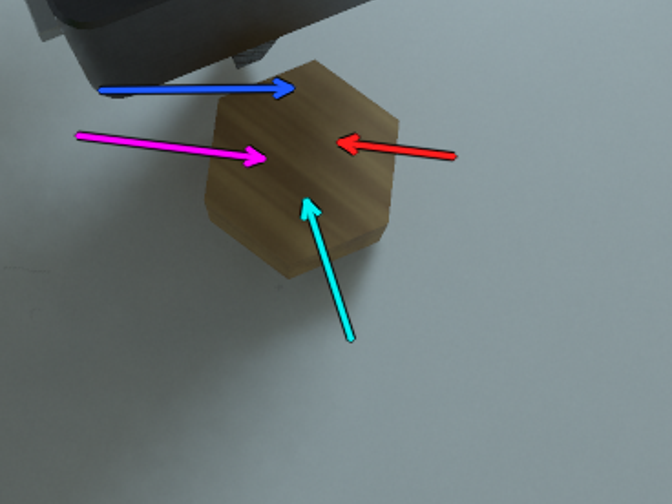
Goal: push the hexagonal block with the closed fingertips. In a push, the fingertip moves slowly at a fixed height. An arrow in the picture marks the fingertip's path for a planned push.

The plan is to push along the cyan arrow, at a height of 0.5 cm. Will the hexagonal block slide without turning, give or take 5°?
Yes
